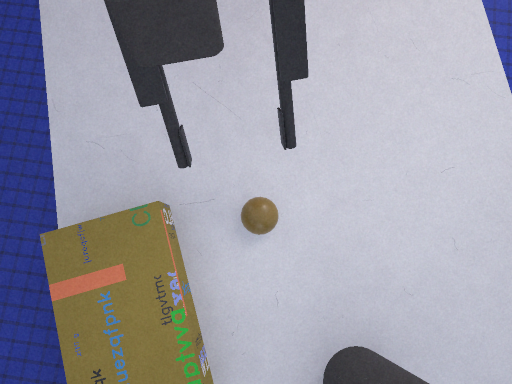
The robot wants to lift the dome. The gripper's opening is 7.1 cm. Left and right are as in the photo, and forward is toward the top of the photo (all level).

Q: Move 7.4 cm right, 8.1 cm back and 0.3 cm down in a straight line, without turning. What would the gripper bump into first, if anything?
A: Nothing
